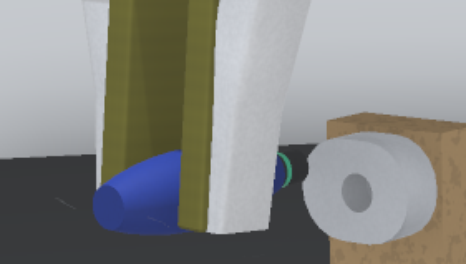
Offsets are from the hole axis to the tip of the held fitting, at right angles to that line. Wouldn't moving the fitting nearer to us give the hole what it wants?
Yes
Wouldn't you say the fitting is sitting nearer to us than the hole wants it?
No
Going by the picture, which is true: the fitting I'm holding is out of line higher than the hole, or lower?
higher
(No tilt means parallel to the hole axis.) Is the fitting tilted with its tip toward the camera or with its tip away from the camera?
It's tilted 2° with its tip toward the camera.
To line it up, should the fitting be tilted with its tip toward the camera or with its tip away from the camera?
Tilt it 2° with its tip away from the camera.
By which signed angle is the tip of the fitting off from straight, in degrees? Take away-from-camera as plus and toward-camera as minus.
-2°
